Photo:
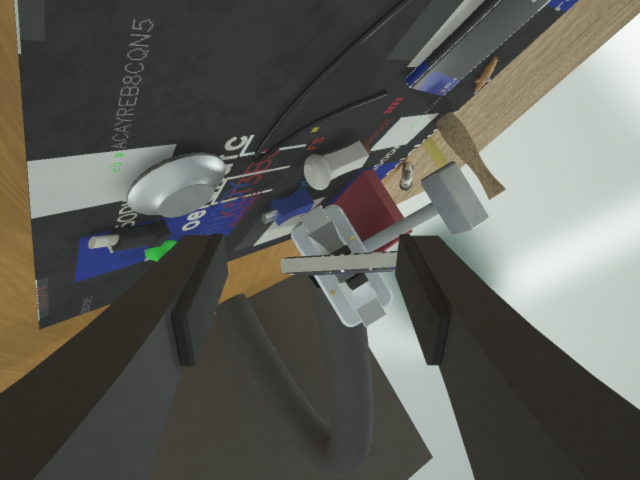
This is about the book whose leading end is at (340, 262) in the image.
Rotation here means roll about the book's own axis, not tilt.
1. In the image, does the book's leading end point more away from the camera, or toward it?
toward

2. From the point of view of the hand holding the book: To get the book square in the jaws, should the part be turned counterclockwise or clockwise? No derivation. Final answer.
clockwise

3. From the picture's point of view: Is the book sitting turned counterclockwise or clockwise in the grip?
clockwise

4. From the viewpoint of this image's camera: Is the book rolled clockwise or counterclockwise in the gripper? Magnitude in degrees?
clockwise, 28°
